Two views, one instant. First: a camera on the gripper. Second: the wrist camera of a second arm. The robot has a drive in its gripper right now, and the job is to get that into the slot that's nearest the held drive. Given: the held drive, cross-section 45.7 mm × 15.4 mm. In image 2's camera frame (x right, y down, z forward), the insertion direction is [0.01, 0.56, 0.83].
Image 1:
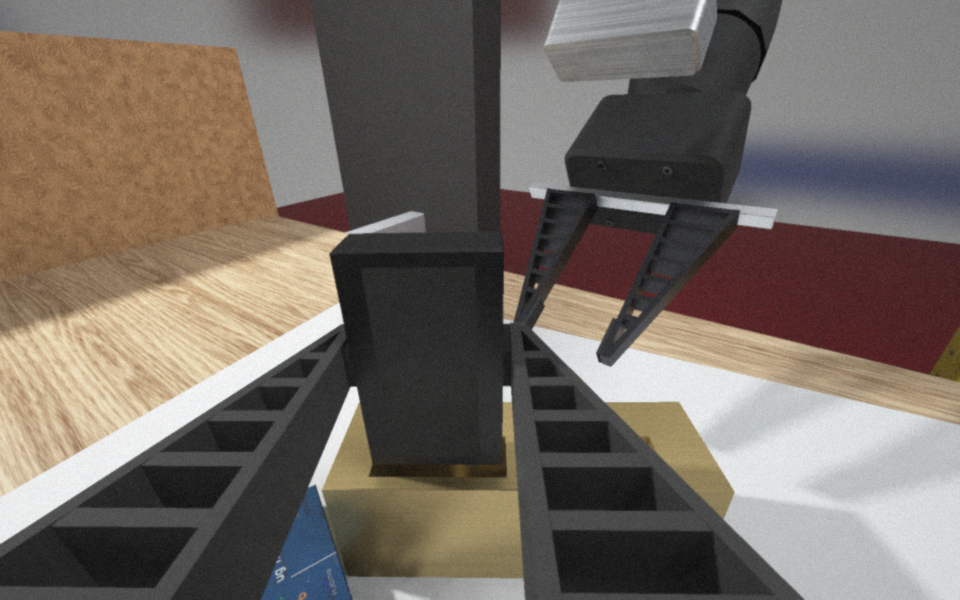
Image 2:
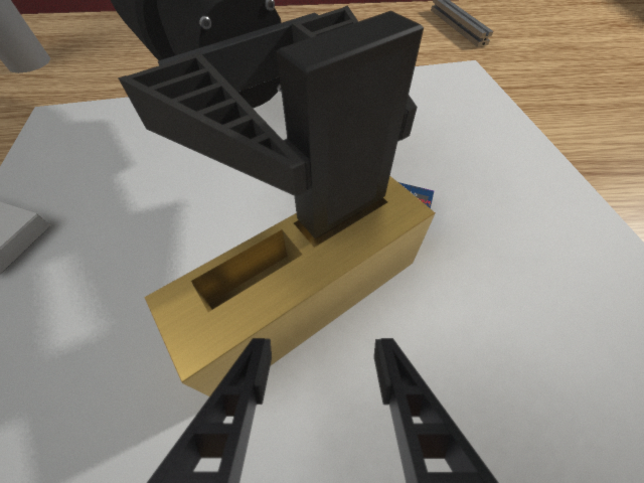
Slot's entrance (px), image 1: x=440, y=455
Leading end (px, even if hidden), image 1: x=439, y=448
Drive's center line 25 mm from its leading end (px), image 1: x=434, y=396
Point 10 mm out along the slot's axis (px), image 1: x=438, y=435
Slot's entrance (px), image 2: x=341, y=212
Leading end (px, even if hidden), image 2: x=342, y=208
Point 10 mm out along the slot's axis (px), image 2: x=342, y=199
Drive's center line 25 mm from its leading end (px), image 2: x=344, y=172
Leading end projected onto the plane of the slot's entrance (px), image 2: x=341, y=212
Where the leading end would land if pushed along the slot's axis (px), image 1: x=440, y=455
